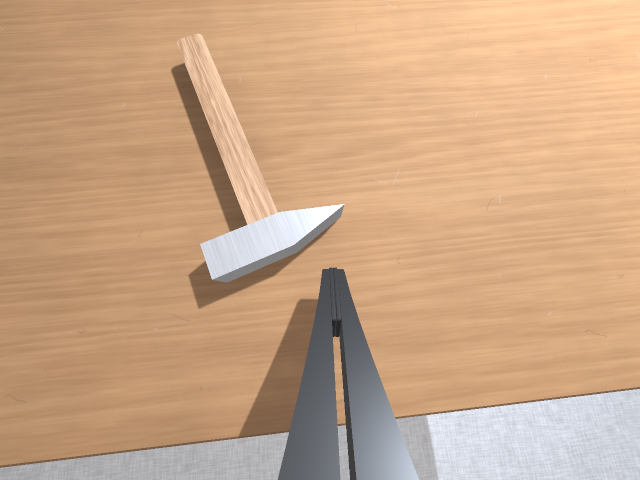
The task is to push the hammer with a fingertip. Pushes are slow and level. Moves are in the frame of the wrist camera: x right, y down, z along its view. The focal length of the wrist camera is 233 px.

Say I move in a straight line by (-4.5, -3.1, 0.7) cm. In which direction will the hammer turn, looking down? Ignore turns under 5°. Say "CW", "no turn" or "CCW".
no turn
